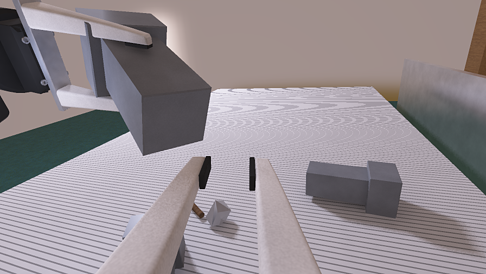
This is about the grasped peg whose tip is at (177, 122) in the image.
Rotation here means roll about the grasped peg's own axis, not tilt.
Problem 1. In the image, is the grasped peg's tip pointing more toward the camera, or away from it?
toward
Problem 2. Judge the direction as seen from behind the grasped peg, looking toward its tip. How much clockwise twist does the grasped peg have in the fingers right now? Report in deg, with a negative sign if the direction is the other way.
-6
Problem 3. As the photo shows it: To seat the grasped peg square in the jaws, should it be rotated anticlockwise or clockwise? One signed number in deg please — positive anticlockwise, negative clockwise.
6
